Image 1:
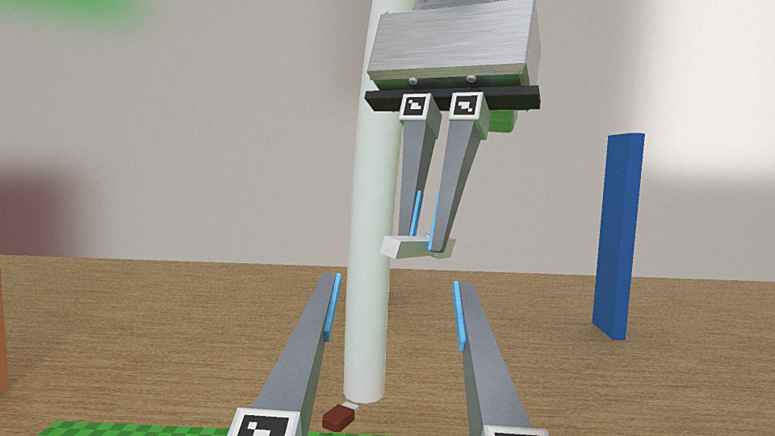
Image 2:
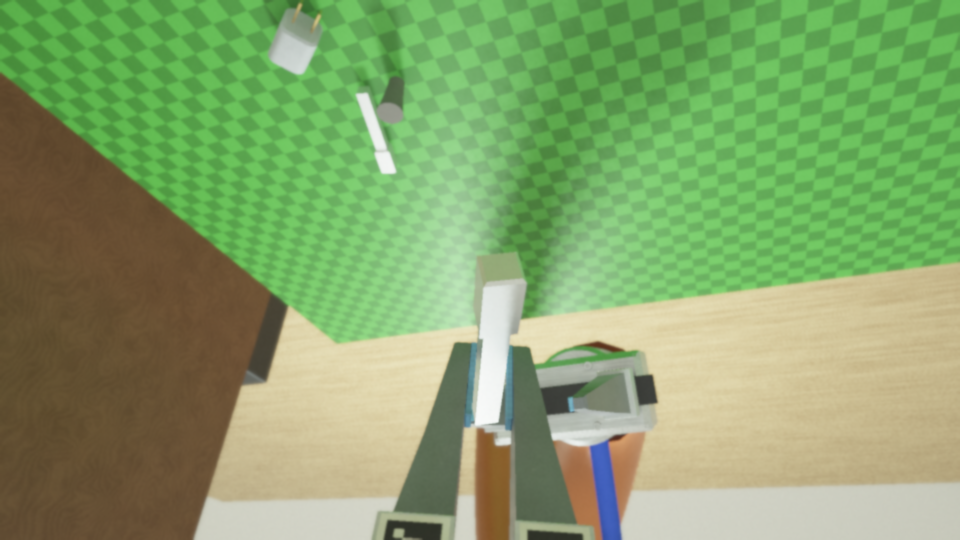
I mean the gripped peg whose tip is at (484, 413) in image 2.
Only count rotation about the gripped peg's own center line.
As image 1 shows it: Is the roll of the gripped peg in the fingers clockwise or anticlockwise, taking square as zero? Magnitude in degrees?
clockwise, 13.2 degrees
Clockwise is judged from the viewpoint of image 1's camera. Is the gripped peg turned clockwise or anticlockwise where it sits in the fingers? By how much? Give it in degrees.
clockwise, 13.2 degrees
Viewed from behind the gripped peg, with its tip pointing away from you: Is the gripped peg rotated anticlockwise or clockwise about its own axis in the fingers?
anticlockwise
